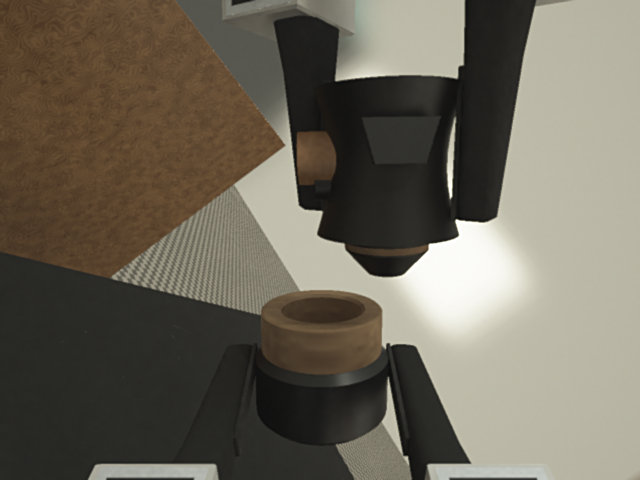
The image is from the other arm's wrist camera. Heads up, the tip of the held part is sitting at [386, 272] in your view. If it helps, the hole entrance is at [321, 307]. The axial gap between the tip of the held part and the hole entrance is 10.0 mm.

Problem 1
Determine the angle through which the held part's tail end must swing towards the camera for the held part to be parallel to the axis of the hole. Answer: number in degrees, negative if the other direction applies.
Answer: -0.5
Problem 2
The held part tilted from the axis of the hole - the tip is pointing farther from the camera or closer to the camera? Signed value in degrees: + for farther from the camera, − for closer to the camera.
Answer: +0.5
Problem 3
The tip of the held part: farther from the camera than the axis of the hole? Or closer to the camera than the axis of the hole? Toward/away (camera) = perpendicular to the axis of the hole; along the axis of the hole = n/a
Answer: closer
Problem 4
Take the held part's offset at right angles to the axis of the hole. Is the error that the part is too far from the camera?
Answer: No
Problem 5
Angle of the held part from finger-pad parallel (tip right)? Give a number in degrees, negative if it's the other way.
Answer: +0.7
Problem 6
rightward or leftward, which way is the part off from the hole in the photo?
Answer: rightward
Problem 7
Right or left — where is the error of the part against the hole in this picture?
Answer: Right
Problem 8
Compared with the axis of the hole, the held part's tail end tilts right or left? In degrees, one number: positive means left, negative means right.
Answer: +1.1
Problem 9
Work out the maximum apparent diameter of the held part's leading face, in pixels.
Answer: 38
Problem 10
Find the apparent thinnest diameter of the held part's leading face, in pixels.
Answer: 10
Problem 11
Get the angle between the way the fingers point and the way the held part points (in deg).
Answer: 1.1
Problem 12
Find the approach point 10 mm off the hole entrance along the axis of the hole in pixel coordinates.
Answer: [321, 261]
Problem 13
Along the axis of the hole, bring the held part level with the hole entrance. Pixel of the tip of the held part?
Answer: [384, 321]
